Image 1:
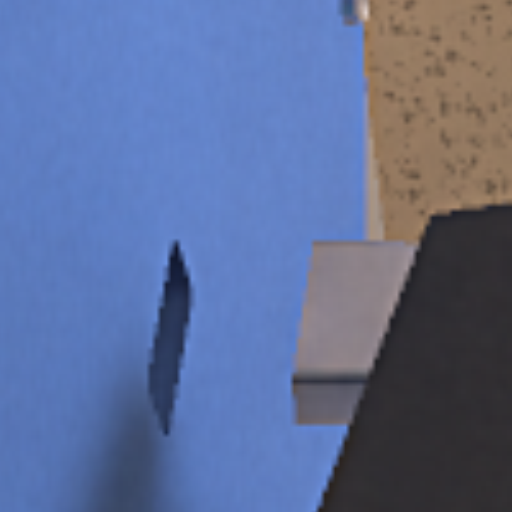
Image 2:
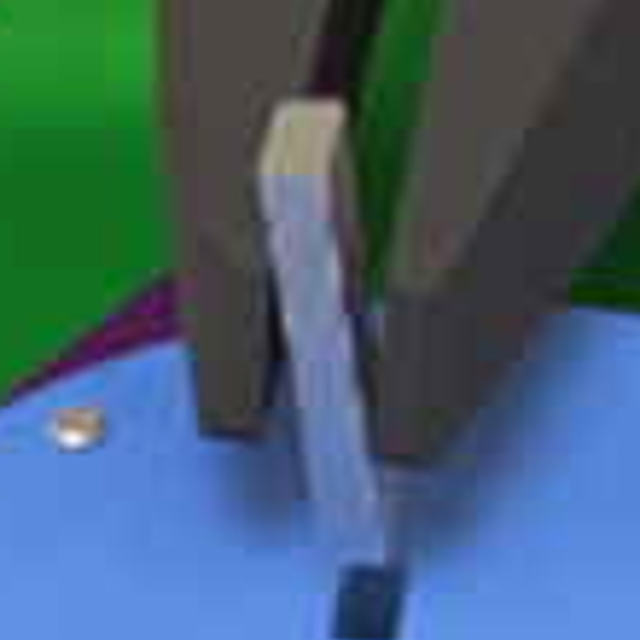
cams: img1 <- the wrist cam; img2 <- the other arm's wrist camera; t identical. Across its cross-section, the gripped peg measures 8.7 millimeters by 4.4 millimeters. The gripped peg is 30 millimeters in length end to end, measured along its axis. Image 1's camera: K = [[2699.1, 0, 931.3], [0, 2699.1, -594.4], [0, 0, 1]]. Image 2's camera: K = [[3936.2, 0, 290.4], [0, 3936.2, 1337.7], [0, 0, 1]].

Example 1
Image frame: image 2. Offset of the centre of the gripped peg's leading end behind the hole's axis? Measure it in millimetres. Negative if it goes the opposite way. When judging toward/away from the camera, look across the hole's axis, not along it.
0

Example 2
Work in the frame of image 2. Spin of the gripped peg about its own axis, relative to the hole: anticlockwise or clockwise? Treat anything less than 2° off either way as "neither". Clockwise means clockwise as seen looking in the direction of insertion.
neither

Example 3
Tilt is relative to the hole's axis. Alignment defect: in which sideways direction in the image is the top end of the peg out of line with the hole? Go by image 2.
Left

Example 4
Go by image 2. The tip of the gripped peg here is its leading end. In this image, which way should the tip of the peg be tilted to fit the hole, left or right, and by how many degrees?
Left, 9 degrees

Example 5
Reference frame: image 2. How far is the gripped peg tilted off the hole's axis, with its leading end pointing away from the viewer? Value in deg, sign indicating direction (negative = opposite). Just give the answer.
-2

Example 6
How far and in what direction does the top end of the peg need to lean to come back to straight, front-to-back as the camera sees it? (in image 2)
2° toward the camera

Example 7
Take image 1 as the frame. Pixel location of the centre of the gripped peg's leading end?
[304, 331]

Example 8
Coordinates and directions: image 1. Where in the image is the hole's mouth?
[170, 336]

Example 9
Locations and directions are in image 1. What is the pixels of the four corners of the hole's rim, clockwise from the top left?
[174, 232], [193, 292], [167, 443], [145, 383]

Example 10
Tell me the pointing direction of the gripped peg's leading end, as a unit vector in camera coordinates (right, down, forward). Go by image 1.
[-0.99, -0.05, -0.11]

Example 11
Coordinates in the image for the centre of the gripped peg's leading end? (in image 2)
[361, 526]

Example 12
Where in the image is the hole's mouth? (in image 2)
[369, 603]

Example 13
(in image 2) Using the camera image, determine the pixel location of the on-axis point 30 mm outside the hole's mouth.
[384, 237]

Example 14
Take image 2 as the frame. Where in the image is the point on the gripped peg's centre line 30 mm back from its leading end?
[301, 139]

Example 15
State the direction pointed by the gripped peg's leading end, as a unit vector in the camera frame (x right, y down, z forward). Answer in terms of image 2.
[0.14, 0.67, 0.73]

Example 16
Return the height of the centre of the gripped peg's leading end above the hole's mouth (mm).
7 mm

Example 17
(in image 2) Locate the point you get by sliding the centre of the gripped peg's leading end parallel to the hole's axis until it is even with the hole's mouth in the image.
[359, 602]

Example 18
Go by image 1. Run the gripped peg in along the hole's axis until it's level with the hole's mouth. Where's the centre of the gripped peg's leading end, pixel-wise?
[174, 345]

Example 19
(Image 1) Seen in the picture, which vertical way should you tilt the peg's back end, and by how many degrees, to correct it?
Up, 7°

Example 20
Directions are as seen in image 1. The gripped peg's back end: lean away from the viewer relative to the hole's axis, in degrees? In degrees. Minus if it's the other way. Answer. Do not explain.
7

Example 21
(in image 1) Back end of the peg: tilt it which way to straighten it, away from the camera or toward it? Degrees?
Toward the camera, 7°

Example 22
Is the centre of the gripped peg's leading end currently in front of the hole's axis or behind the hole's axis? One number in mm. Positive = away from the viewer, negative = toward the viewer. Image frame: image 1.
1
